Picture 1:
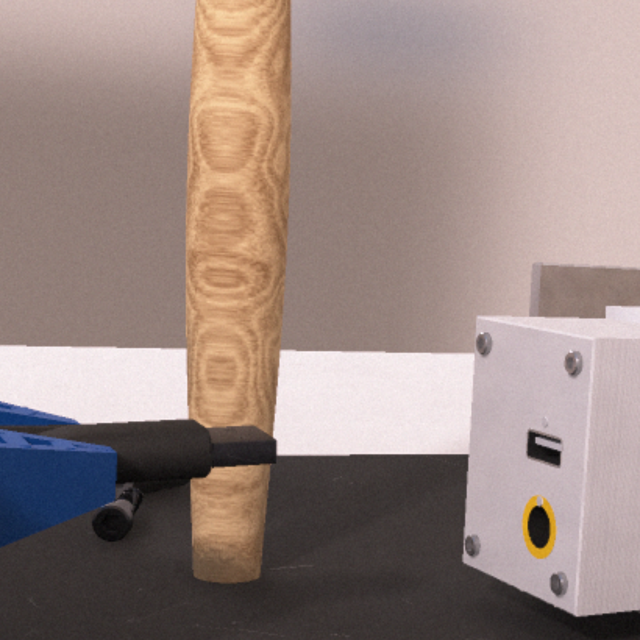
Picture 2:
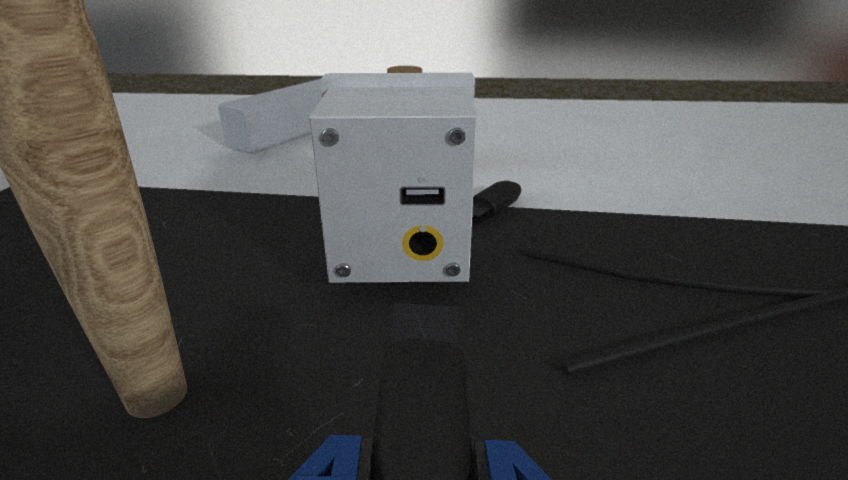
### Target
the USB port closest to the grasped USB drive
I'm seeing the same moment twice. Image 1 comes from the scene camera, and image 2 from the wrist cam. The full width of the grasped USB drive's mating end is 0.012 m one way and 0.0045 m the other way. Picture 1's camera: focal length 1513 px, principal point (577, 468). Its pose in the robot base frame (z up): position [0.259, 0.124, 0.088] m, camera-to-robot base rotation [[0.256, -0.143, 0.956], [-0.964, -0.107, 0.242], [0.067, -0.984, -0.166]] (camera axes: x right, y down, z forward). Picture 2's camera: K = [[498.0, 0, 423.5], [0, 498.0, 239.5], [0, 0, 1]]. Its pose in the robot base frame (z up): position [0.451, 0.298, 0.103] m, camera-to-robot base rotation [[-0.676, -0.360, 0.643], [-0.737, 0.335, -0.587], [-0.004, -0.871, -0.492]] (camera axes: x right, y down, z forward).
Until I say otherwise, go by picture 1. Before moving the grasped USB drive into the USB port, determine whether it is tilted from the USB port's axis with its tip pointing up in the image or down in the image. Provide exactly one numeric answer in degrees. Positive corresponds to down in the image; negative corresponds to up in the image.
-2
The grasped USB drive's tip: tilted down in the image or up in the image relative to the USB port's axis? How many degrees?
Up, 2 degrees
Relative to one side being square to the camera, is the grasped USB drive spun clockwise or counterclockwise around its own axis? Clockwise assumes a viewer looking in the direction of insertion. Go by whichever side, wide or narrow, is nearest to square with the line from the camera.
Clockwise
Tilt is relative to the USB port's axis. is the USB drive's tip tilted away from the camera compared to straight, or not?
no
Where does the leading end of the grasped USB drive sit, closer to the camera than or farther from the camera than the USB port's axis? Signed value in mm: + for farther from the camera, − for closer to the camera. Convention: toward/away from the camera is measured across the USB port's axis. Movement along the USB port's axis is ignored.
-1
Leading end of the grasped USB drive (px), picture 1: (265, 444)
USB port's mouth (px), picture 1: (544, 448)
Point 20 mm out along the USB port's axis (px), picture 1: (457, 451)
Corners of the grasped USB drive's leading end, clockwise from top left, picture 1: (254, 424), (277, 439), (277, 464), (254, 448)
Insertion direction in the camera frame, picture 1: [0.84, -0.03, 0.55]
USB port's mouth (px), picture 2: (422, 196)
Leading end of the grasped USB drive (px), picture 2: (425, 313)
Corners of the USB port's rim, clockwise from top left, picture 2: (401, 188), (444, 187), (443, 203), (401, 204)
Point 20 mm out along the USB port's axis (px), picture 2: (423, 227)
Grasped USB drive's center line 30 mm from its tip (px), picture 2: (422, 450)
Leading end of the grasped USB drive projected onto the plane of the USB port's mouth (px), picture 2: (422, 188)
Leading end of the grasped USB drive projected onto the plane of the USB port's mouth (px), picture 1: (545, 436)
